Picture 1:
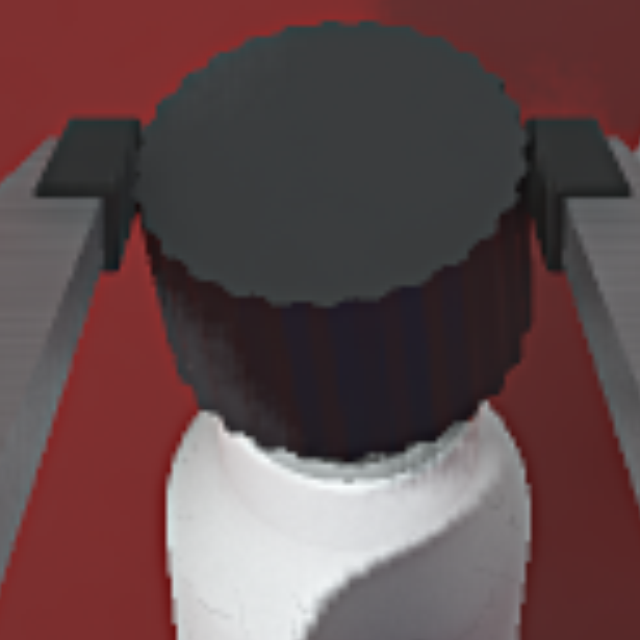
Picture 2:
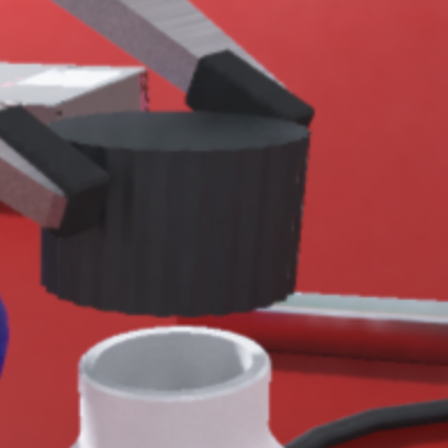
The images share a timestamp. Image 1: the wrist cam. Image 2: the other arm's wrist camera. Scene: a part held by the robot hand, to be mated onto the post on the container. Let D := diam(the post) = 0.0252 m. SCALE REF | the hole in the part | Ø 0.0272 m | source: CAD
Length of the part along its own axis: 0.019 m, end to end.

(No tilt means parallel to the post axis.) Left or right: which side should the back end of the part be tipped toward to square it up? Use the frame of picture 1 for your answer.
Right
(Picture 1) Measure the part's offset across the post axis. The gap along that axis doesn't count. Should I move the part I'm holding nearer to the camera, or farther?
I should move it farther.
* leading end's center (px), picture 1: [349, 303]
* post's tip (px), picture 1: [349, 369]
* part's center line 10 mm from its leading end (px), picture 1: [339, 226]
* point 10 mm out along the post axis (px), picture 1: [349, 298]
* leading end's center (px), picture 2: [166, 281]
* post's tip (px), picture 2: [173, 359]
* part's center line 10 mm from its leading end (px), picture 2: [170, 204]
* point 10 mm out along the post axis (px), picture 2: [172, 287]
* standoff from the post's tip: 10.6 mm
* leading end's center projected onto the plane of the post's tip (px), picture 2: [167, 357]
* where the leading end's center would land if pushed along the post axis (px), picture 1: [348, 378]
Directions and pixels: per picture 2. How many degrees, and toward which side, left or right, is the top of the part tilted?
4 degrees, right
